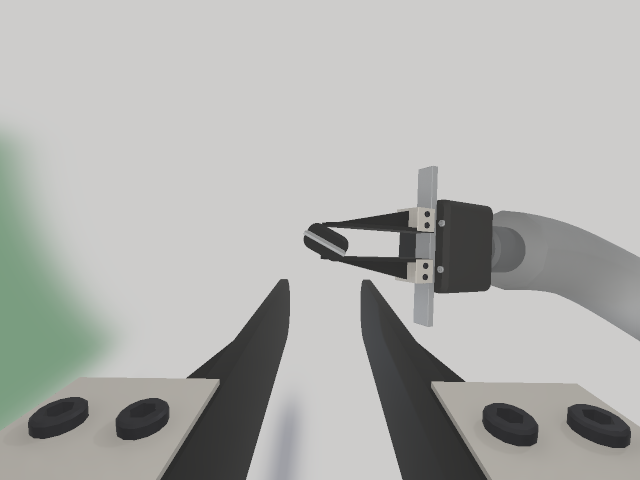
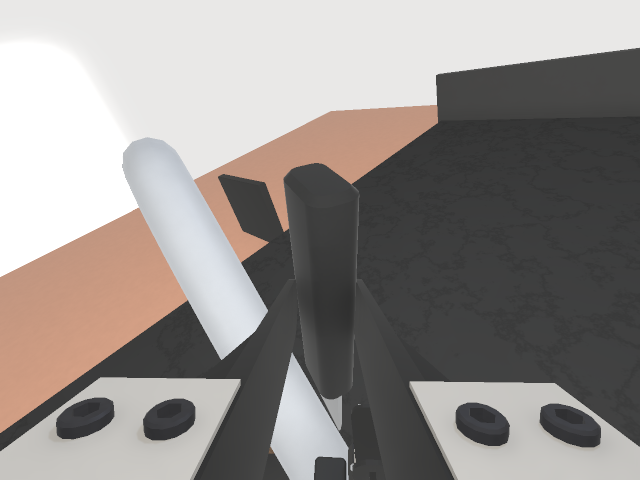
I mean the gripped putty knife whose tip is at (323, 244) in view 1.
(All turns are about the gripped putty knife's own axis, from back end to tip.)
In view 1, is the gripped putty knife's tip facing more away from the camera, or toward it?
toward
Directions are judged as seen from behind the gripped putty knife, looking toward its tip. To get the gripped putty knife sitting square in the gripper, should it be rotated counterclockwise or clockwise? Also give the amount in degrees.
clockwise, 27°
